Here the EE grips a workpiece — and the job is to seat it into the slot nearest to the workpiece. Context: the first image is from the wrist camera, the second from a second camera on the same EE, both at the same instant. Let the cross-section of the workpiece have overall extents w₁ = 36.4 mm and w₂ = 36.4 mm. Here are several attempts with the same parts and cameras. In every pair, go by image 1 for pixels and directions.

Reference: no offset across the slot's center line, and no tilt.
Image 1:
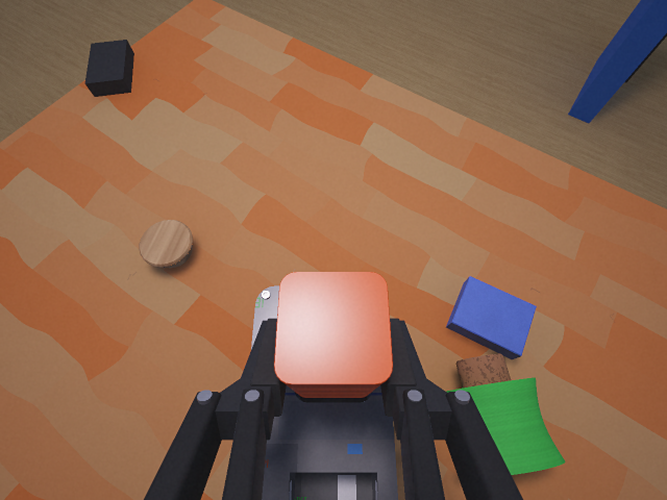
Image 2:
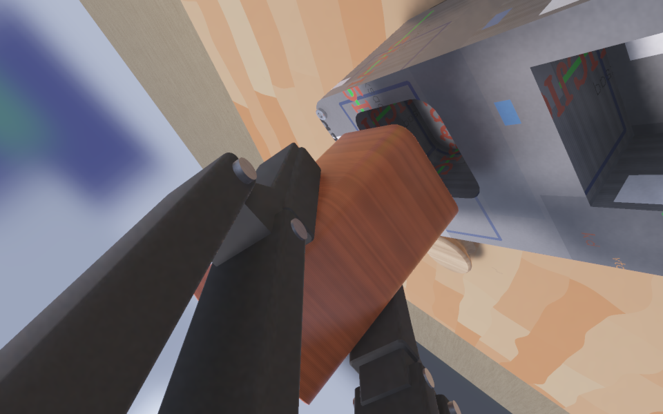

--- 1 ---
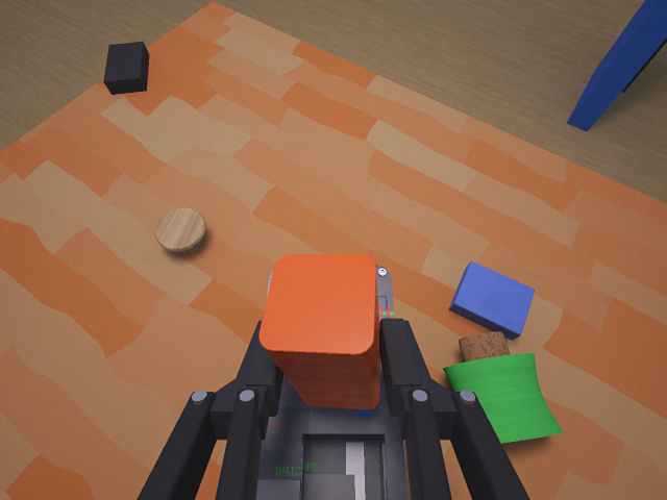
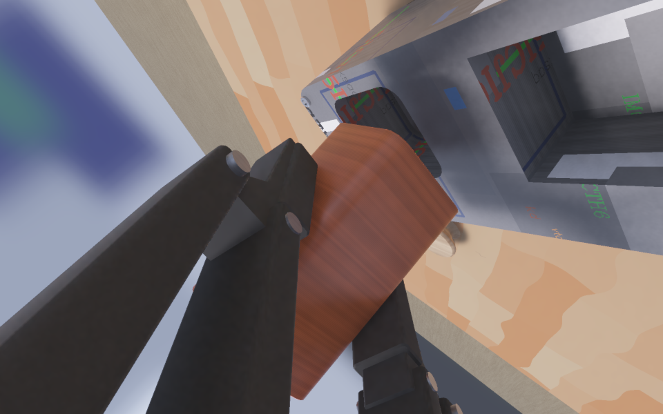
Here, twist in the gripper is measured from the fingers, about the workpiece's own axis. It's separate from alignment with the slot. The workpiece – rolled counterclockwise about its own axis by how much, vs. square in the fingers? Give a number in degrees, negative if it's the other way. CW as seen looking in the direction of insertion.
-5
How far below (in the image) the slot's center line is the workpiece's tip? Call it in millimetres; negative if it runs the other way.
+21
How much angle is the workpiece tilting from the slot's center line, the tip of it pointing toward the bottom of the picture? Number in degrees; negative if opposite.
+10
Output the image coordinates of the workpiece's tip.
x=342, y=368

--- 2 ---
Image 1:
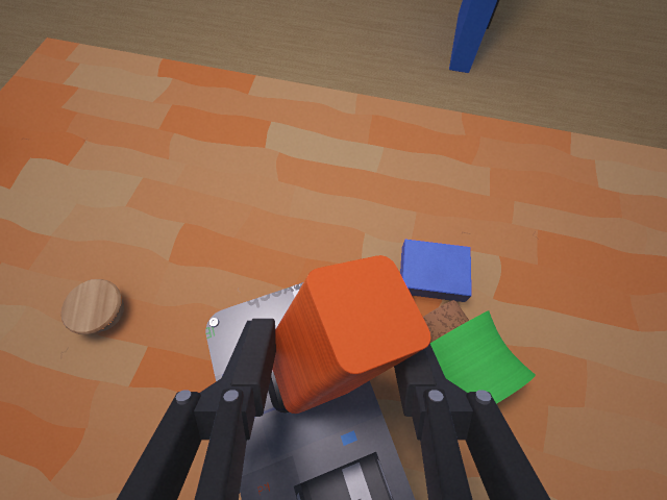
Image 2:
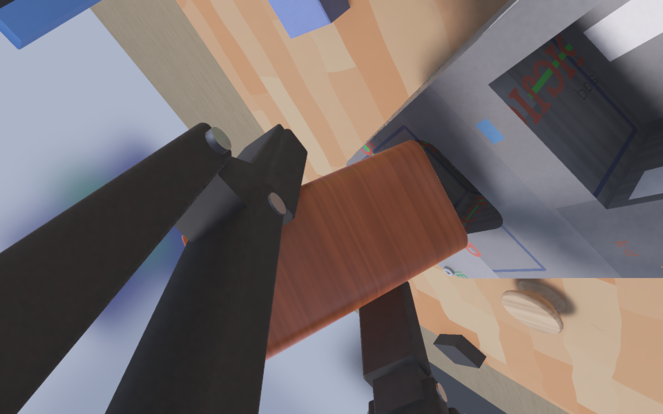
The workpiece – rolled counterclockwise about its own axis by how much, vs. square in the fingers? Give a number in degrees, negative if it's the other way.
+23
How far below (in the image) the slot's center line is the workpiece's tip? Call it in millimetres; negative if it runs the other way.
+2
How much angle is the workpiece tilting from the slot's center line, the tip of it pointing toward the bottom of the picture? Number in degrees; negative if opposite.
+8
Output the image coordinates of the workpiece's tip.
x=310, y=365

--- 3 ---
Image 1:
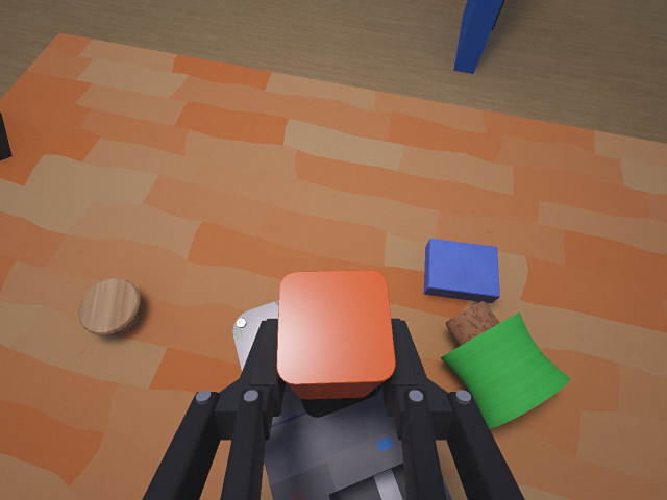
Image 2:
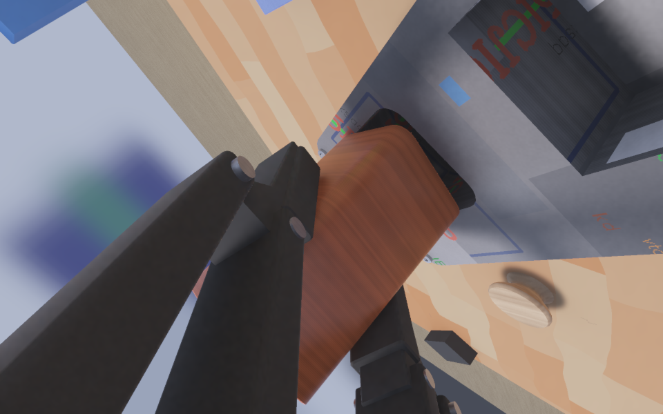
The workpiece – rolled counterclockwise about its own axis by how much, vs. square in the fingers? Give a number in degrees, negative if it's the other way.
+2
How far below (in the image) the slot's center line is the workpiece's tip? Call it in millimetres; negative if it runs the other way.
-3
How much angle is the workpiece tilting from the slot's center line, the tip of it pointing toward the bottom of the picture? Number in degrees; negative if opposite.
0
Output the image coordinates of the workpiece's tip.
x=332, y=358

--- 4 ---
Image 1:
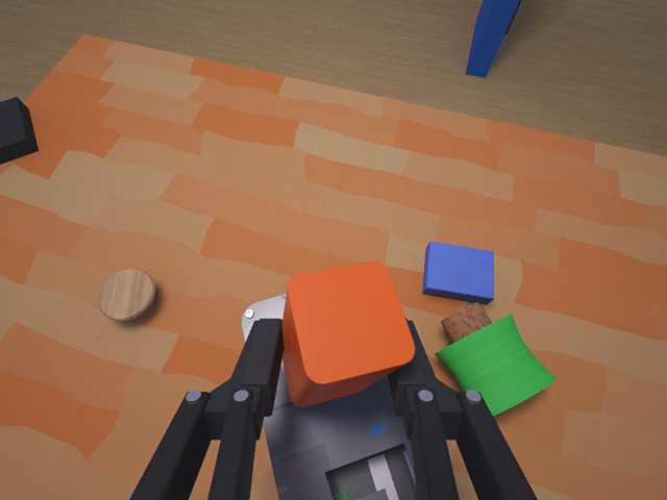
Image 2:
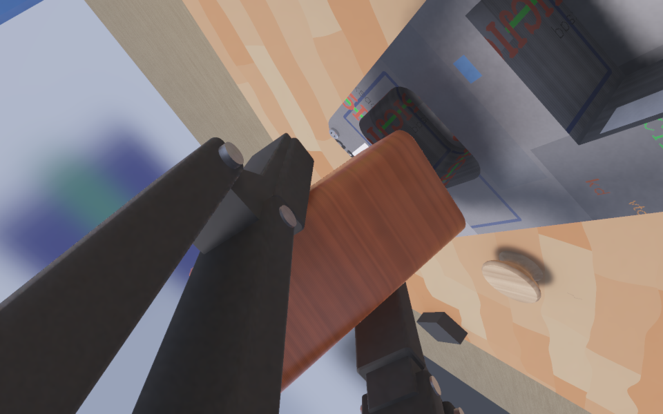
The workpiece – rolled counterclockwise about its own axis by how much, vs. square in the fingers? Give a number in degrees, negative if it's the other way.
+15
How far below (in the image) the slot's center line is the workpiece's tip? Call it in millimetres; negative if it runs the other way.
+5
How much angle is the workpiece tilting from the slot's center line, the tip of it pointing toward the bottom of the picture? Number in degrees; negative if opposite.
+3
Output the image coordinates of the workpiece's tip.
x=321, y=361

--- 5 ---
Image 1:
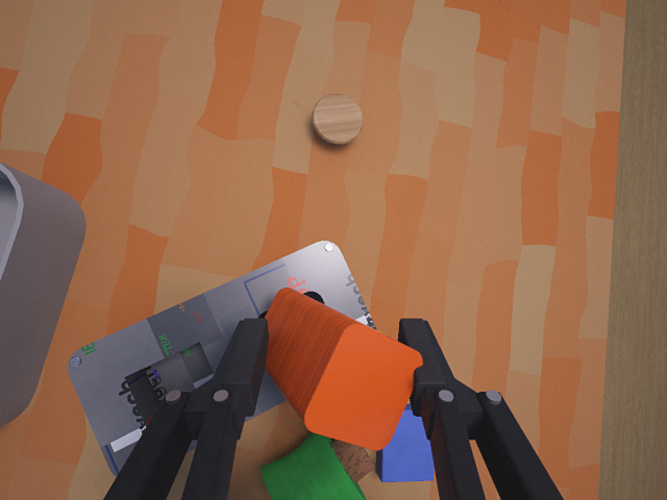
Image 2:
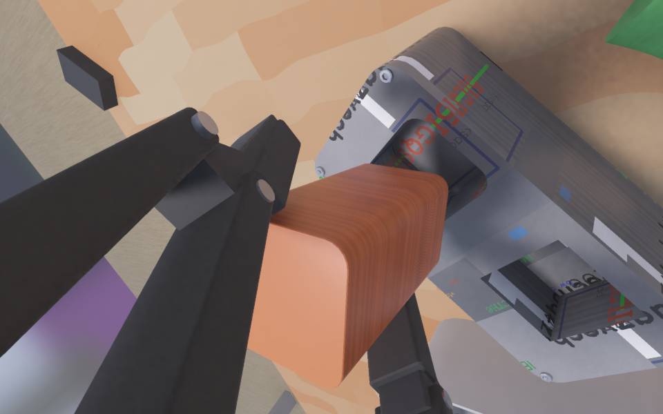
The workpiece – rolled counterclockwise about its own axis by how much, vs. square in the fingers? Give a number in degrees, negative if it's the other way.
-29
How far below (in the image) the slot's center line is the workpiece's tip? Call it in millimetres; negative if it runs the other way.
-4
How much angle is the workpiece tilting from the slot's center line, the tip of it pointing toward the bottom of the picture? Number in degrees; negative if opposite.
-10
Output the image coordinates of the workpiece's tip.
x=295, y=331
